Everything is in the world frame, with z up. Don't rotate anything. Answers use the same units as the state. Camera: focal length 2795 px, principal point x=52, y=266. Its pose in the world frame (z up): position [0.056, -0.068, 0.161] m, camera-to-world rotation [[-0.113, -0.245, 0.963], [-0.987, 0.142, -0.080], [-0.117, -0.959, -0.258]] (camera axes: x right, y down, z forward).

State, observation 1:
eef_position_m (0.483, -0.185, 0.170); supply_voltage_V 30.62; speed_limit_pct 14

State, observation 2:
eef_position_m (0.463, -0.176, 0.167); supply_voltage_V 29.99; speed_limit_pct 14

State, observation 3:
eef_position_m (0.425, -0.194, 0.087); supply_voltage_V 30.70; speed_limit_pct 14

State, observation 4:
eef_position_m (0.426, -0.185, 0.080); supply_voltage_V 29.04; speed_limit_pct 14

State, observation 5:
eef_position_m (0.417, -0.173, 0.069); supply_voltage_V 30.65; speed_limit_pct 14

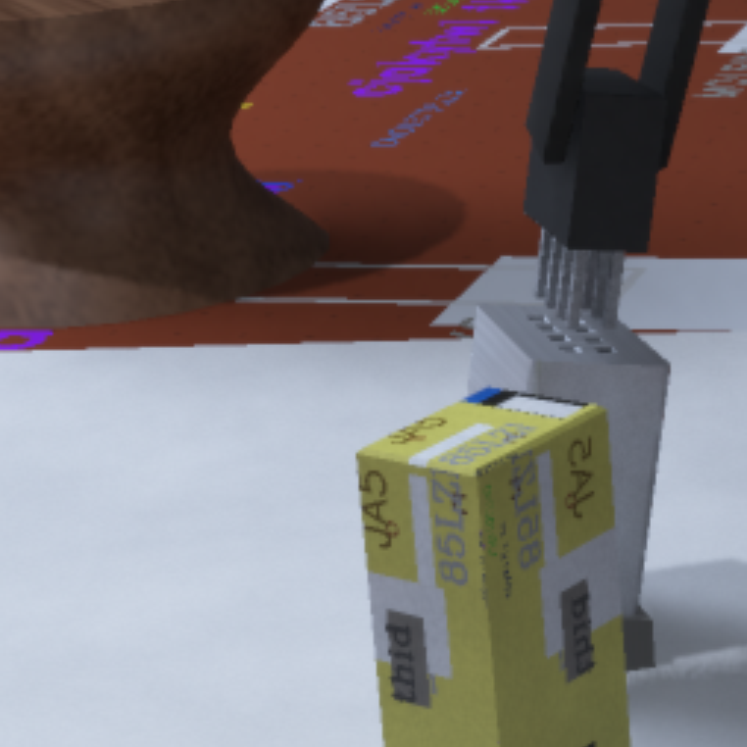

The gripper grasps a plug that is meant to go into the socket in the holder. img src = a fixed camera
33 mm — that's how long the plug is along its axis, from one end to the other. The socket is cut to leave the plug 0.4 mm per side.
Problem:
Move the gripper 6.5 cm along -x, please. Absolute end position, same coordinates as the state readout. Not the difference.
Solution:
(0.352, -0.173, 0.069)
